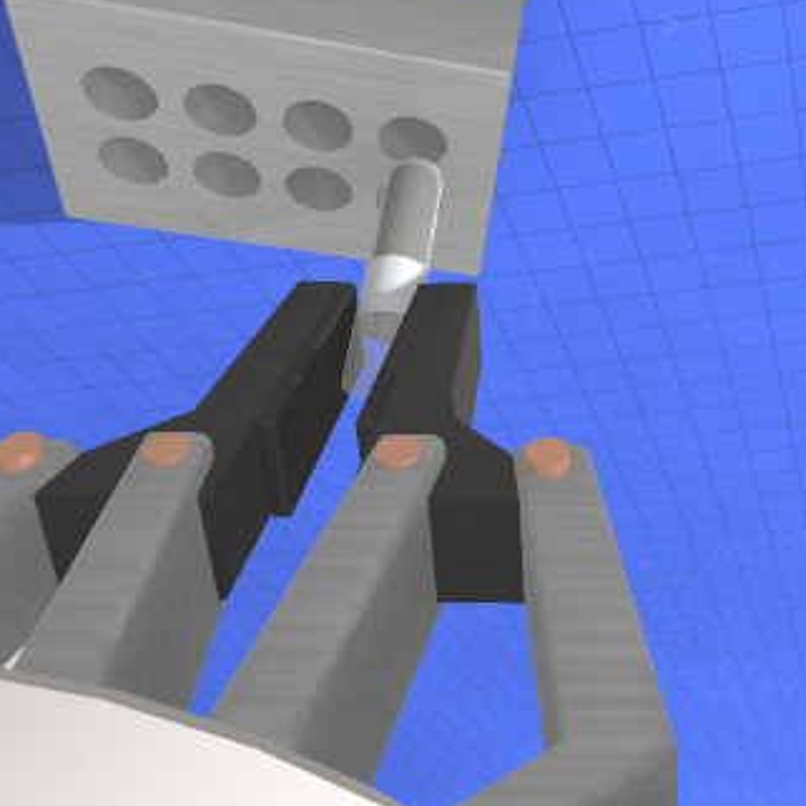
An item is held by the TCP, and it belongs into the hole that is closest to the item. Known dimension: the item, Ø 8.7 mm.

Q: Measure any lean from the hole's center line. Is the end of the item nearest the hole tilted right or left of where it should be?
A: left
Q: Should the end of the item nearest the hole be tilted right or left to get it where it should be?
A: right
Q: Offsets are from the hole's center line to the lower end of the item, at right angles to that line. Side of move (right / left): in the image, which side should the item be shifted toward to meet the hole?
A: Left
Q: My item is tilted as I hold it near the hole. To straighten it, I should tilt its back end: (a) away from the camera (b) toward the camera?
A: b
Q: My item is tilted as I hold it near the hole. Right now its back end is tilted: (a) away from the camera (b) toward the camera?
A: a
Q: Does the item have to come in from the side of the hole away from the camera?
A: Yes
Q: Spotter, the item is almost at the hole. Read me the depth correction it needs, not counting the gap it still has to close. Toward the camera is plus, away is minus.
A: +4 mm
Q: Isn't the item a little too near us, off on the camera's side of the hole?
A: No
